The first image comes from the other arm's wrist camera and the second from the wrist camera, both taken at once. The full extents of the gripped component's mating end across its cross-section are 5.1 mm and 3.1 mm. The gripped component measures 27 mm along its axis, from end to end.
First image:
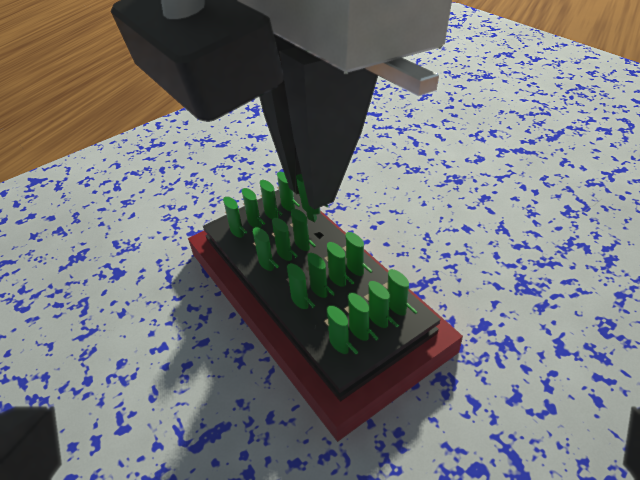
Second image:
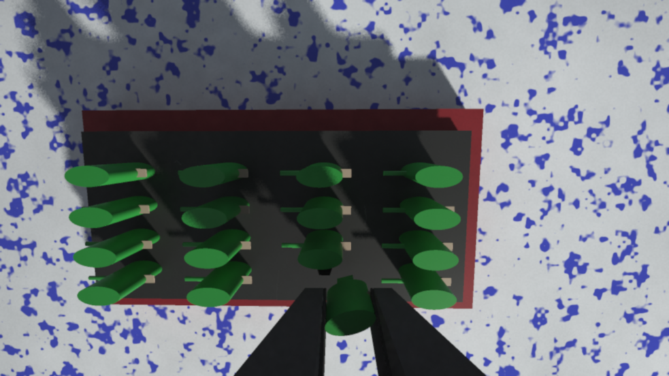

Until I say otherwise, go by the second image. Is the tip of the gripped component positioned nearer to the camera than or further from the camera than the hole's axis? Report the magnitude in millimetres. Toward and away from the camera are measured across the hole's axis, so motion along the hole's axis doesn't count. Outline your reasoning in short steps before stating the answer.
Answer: The second image: tip at (346, 281), hole at (324, 270)
The first image: tip at (313, 219), hole at (319, 235)
Let g be the gap along the axis, d the offset away from the second image's camera, and s the offset to the right in the second image
s ≈ 7.1 mm
In the second image it looks 2.3 mm out along the axis: 0.37 g + 0.92 d - 0.08 s = 2.3
In the first image it looks 8.5 mm out along the axis: 0.72 g + 0.34 d + 0.6 s = 8.5
Solving: g = 5.5 mm, d = 0.9 mm
Answer: Further, 0.9 mm
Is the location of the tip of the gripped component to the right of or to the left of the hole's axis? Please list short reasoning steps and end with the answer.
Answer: Tip at (346, 281), hole at (324, 270)
Gap along the axis ≈ 5.3 mm
Pushed straight in, it lands at (345, 274)
Its miss has a component of 21.6 px to the right
Scale that way ≈ 3.03 px/mm
Offset = 21.6 / 3.03 = 7.1 mm
Answer: Right
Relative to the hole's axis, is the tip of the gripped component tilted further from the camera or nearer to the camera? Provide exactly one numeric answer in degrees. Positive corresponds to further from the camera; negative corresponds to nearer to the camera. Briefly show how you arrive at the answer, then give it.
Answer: If it were straight, the gripped component would be seen about 24° from end-on
It's seen about 20° from end-on
Its tail end leans 24 - 20 = 4° nearer to the camera, so its tip points further from the camera
Answer: 4
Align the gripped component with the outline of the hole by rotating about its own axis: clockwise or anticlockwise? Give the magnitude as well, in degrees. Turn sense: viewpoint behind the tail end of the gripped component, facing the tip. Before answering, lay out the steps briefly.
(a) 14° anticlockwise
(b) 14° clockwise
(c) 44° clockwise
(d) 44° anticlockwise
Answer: Across its tip, its midline runs from (338, 282) to (353, 279)
Matched to the hole, that would run from (338, 281) to (353, 281)
So it's rolled about 14° anticlockwise
Answer: b
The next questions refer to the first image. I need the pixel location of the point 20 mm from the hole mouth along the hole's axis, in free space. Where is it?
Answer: (317, 206)
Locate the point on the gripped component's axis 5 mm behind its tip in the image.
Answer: (311, 212)
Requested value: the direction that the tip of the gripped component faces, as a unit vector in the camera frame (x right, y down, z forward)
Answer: [0.13, 0.69, 0.71]
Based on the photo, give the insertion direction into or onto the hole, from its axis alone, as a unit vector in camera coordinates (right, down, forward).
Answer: [0.05, 0.71, 0.70]
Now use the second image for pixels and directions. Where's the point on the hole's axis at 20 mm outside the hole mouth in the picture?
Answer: (320, 298)
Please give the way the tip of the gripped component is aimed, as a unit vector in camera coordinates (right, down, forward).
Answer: [0.00, -0.05, 1.00]
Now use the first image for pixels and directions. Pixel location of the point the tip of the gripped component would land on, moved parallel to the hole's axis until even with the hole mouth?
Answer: (313, 226)
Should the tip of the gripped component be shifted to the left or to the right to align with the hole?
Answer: Right
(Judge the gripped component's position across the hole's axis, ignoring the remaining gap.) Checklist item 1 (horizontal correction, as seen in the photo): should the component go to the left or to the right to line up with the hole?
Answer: Right
